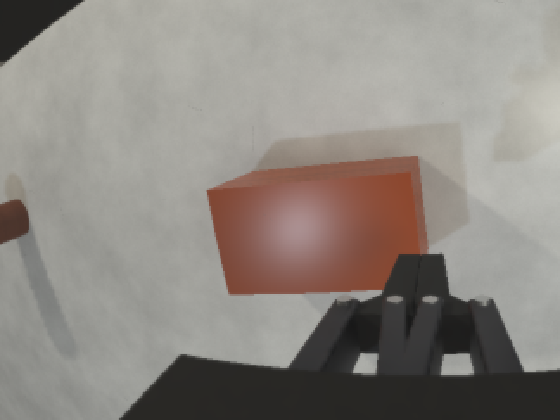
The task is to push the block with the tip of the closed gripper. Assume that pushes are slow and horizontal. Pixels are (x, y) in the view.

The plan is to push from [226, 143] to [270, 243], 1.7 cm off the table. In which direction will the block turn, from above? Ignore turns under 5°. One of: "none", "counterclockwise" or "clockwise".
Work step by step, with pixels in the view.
In the view, it goes mostly down.
The center of mass is at [325, 222]. Projected to the push's height, it's at [330, 216].
The push's line passes left of the center of mass.
Pushing down, left of the center of mass, turns it counterclockwise.
Answer: counterclockwise
